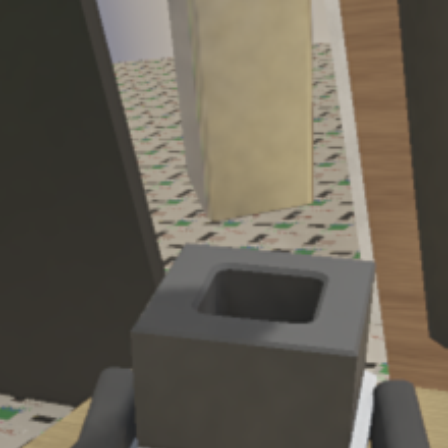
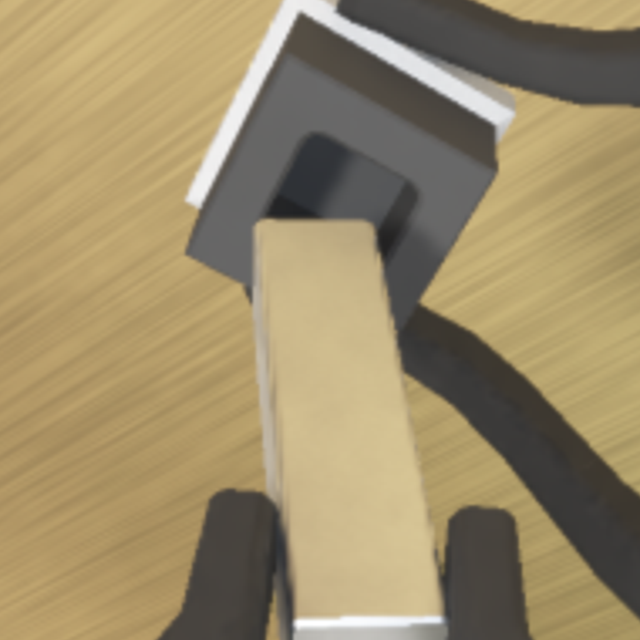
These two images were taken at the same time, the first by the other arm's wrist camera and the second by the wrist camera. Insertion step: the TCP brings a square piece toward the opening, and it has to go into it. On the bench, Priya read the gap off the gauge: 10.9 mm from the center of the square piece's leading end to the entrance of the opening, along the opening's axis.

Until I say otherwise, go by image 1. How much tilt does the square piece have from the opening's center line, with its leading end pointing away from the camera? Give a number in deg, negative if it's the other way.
10
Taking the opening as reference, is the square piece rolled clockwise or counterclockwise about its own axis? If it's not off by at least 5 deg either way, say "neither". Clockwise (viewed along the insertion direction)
Counterclockwise
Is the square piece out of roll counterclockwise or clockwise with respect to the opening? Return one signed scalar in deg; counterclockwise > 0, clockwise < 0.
25
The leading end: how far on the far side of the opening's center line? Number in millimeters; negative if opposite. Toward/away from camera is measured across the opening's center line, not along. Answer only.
1.2
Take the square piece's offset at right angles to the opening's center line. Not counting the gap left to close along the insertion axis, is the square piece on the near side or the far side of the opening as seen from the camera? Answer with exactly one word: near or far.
far
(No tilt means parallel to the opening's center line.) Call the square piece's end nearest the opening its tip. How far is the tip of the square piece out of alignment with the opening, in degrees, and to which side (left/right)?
4 degrees, right
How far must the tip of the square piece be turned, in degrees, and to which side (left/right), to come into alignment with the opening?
4 degrees, left
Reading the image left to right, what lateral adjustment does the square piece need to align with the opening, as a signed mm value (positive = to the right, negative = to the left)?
+1.7 mm
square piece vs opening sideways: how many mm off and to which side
1.7 mm, left
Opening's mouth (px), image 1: [262, 291]
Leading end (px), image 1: [249, 188]
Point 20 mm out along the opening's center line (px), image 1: [268, 98]
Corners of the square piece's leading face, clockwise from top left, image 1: [185, 171], [285, 153], [316, 205], [208, 225]
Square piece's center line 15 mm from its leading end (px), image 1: [239, 38]
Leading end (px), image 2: [313, 272]
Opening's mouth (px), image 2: [338, 215]
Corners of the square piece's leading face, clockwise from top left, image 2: [254, 217], [375, 219], [368, 323], [252, 323]
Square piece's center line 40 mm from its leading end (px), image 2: [350, 551]
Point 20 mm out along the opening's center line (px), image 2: [323, 302]
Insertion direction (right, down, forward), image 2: [0.01, -0.59, 0.81]
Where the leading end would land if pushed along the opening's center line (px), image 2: [321, 227]
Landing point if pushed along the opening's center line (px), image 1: [247, 286]
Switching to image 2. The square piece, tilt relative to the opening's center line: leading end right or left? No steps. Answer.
Left
